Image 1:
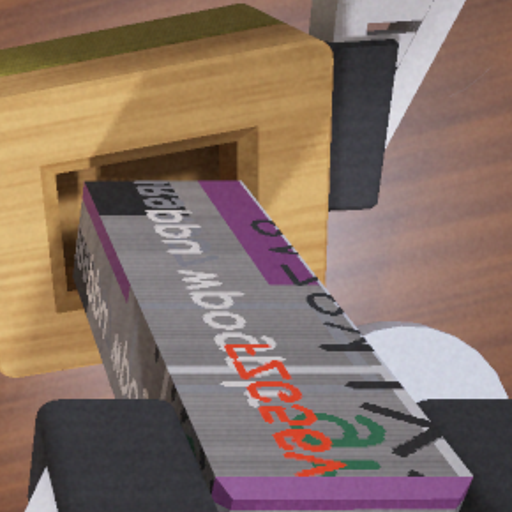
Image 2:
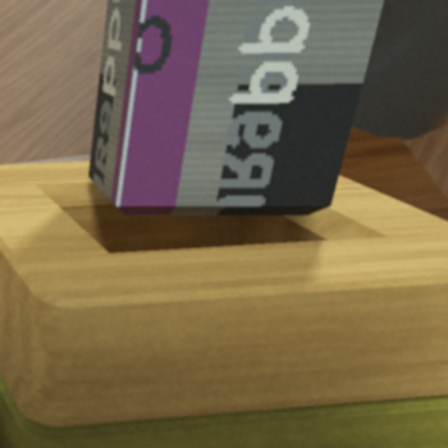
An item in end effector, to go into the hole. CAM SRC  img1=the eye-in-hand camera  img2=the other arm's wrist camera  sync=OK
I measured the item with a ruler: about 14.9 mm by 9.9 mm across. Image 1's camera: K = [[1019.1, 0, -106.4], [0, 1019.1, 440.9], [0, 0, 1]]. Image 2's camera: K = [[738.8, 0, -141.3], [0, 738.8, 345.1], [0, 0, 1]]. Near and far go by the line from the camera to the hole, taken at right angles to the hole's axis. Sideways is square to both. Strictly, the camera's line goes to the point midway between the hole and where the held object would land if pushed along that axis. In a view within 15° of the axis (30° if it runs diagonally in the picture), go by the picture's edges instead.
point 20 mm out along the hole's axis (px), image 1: (205, 305)
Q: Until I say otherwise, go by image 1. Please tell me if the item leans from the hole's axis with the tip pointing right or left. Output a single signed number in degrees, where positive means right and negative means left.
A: -1
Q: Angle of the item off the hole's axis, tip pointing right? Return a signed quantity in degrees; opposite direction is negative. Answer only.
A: -1
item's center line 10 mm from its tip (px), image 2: (220, 65)
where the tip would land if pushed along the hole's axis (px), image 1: (151, 224)
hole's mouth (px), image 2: (194, 208)
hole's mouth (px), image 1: (152, 224)
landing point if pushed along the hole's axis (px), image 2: (195, 208)
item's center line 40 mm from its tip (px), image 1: (285, 472)
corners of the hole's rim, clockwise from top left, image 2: (59, 189), (253, 179), (352, 230), (121, 243)
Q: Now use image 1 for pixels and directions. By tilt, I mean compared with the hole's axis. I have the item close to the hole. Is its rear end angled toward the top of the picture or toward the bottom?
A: Bottom
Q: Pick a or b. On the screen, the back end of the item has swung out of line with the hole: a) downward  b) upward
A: a
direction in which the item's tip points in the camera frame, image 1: [-0.01, -0.58, 0.82]
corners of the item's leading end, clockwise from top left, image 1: (91, 186), (227, 187), (211, 264), (81, 264)
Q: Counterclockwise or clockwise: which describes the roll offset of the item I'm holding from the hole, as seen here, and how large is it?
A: Clockwise, 11°.
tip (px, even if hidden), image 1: (152, 226)
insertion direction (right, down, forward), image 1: [0.00, -0.51, 0.86]
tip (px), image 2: (196, 201)
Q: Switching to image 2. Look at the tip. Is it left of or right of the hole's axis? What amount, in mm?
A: right, 0.1 mm
